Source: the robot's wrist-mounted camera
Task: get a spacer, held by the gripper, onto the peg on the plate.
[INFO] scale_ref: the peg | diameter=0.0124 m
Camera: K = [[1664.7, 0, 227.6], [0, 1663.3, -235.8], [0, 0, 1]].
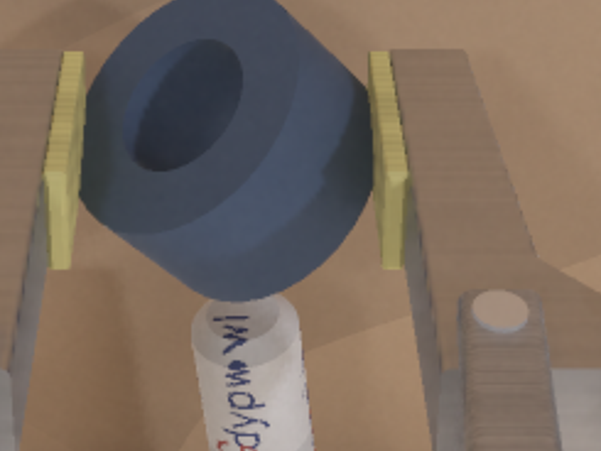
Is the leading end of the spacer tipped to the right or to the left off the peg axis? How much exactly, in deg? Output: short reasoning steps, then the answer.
Leading end at (268, 176)
10 mm back along its center line: (215, 132)
If it were straight, that would be at (258, 101)
The difference has a component of 46.5 px to the left
At about 9.49 px/mm, that's 46.5 / 9.49 = 4.9 mm
Its rear end leans asin(4.9 / 10) = 29° that way, so its leading end points to the right
Final answer: 29 degrees right

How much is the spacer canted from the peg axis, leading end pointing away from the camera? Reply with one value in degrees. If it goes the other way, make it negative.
+14

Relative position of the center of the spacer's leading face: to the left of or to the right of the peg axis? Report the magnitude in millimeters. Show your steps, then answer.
Leading end at (268, 176), peg at (242, 313)
Gap along the axis ≈ 18.6 mm
Pushed straight on, it lands at (284, 305)
Its miss has a component of 42.8 px to the right
Scale that way ≈ 8.84 px/mm
Offset = 42.8 / 8.84 = 4.8 mm
Final answer: 4.8 mm right

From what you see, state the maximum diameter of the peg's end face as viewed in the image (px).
74

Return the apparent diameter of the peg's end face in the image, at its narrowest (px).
53

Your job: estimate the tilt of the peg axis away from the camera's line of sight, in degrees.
46

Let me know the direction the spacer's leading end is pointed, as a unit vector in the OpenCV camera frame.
[0.56, 0.60, 0.57]

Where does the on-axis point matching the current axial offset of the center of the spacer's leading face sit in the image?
(224, 184)
